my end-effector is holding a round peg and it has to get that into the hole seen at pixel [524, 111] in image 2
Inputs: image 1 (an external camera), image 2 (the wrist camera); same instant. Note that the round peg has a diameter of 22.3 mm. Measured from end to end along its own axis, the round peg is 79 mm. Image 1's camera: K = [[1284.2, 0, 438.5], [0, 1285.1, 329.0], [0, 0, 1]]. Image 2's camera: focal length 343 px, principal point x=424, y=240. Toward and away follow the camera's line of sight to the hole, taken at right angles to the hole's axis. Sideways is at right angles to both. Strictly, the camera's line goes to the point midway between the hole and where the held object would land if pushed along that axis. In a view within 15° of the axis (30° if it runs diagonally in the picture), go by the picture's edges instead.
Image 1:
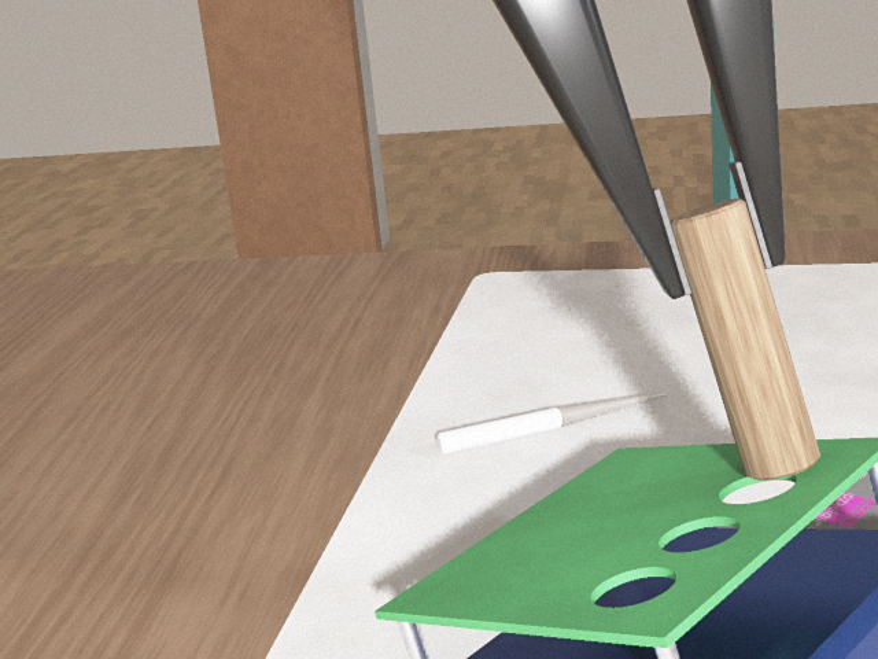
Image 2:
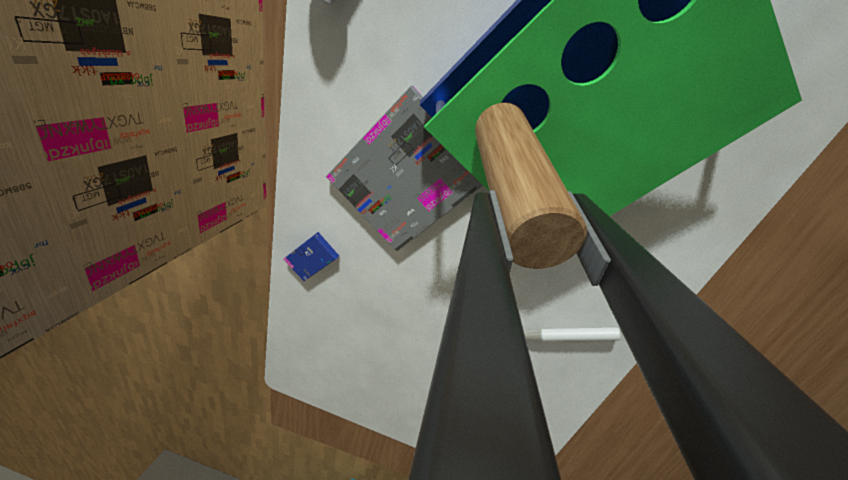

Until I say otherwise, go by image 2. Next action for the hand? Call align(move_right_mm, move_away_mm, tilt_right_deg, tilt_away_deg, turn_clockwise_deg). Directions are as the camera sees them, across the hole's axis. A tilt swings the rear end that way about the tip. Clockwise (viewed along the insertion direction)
align(12.0, -0.2, 0, -1, 0)
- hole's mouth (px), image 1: x=757, y=487
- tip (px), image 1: x=783, y=466
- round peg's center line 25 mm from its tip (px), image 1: x=759, y=386
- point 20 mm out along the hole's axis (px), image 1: x=738, y=423
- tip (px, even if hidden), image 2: x=499, y=127
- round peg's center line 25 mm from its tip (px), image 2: x=509, y=152
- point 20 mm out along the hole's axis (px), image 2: x=534, y=128
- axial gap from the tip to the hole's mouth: 1 mm
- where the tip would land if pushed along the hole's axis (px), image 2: x=499, y=126
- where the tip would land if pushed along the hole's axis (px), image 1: x=784, y=471
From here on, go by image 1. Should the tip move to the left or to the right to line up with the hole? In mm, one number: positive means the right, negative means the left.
-9
